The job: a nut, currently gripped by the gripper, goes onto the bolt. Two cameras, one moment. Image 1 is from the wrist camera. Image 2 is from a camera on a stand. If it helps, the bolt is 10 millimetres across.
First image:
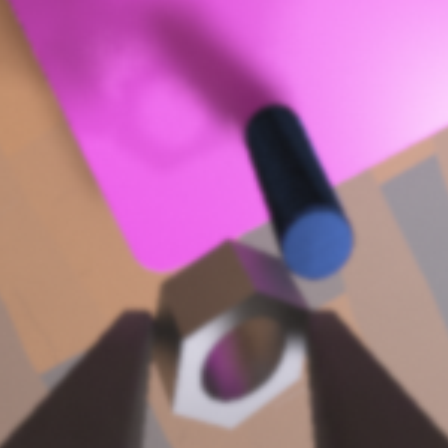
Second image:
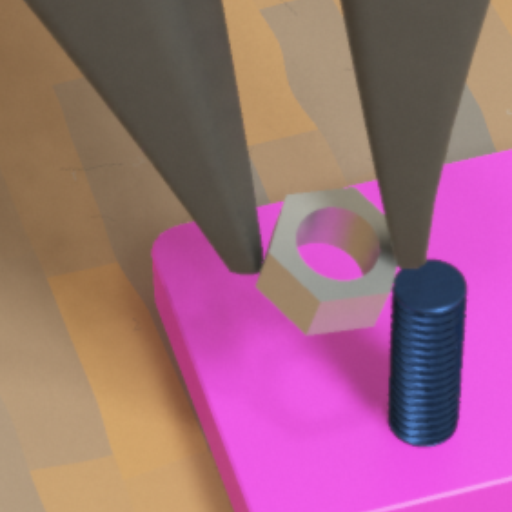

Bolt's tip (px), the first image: (318, 245)
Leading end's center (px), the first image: (215, 301)
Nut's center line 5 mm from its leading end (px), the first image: (232, 335)
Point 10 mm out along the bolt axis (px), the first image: (340, 300)
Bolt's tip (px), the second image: (429, 283)
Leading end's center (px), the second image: (322, 279)
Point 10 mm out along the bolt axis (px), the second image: (432, 229)
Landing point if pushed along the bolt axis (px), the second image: (322, 295)
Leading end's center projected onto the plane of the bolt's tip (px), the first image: (212, 284)
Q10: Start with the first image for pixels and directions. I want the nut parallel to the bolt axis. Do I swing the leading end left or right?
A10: Right
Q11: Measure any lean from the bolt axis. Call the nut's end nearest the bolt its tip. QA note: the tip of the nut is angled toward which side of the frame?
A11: Left
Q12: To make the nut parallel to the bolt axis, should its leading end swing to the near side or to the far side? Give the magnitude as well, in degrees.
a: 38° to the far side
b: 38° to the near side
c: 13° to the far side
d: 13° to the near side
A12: c
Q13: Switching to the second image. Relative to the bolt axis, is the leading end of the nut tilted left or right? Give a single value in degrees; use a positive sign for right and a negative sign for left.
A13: -13
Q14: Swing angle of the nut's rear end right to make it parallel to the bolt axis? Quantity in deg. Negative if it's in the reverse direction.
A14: -13
